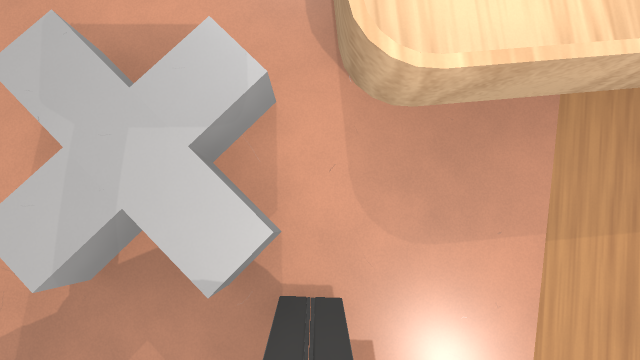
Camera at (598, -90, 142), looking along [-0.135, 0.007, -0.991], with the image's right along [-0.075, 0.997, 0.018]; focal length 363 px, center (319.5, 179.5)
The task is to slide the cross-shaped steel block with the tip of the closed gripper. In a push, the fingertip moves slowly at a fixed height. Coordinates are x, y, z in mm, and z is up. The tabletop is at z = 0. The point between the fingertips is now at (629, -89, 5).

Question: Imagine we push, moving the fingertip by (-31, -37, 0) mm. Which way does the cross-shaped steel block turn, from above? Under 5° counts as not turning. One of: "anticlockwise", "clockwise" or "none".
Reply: none

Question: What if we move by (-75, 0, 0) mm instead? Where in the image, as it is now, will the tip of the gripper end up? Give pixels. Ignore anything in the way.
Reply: (325, 114)

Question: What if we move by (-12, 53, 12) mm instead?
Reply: (469, 296)
